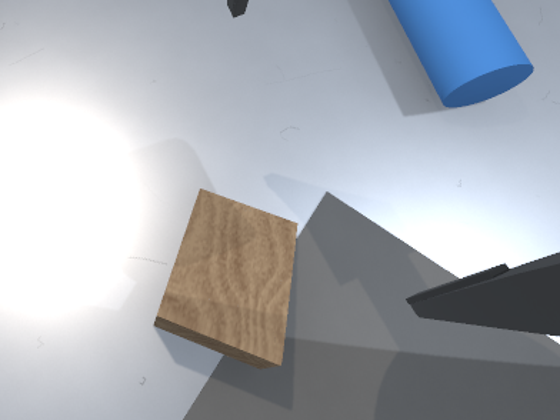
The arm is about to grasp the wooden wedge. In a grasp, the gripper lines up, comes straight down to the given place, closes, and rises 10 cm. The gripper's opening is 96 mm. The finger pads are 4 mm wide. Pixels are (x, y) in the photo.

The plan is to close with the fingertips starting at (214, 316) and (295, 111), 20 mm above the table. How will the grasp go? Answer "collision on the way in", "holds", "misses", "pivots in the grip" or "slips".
collision on the way in
